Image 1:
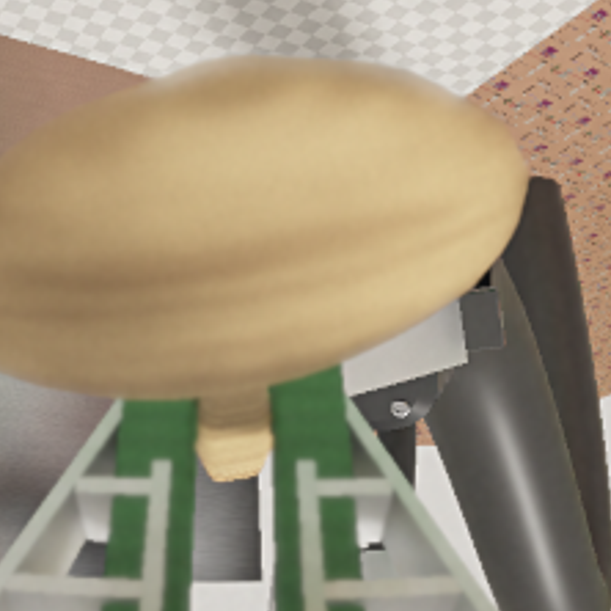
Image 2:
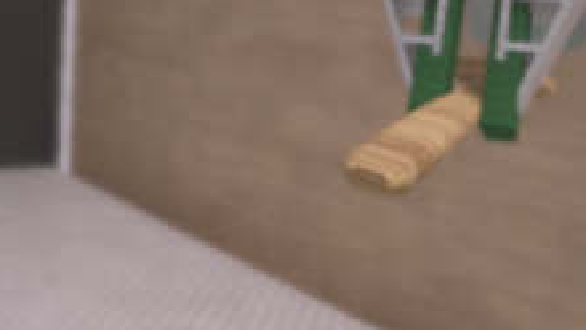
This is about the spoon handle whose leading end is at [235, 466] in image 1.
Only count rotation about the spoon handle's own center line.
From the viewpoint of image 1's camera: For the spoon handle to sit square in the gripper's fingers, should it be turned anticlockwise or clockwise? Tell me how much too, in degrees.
Clockwise, 11°

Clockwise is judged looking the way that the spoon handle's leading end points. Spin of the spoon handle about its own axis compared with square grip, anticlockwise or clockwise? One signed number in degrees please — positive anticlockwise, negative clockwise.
11

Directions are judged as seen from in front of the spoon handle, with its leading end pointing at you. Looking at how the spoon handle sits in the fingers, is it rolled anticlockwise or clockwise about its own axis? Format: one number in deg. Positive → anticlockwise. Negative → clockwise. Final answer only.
-11
